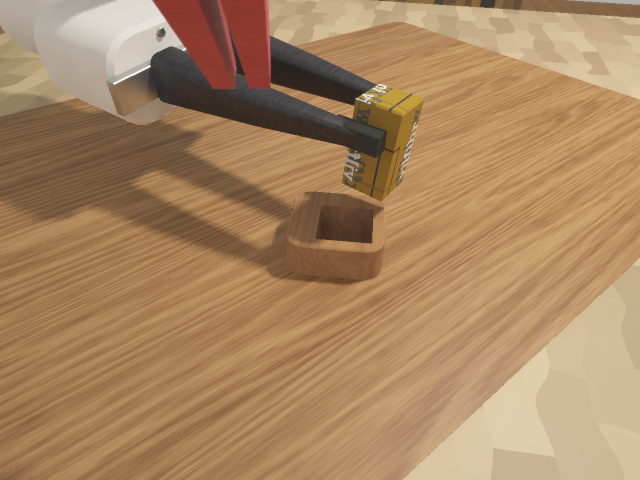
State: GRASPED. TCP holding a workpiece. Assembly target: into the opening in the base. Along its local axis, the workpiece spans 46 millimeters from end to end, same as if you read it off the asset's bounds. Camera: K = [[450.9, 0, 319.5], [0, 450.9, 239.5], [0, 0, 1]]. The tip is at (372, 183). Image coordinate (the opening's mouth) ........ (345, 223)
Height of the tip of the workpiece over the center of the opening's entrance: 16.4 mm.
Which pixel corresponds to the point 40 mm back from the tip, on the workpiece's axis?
(388, 110)
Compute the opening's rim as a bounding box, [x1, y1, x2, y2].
[315, 205, 373, 243]
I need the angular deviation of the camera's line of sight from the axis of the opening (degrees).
51 degrees
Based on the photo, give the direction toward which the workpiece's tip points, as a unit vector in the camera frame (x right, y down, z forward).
[-0.10, 0.74, 0.66]
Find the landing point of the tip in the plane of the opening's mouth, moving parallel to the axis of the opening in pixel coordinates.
(369, 209)
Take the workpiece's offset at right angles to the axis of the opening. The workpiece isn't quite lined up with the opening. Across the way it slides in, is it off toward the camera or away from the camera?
away
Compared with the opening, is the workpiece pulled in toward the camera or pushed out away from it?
Pushed out
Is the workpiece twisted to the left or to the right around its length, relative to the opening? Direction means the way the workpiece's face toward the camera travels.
Left
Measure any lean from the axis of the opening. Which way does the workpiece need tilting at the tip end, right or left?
Right
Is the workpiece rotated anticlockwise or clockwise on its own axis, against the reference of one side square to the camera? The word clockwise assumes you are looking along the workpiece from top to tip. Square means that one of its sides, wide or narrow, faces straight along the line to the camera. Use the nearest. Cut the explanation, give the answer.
Clockwise
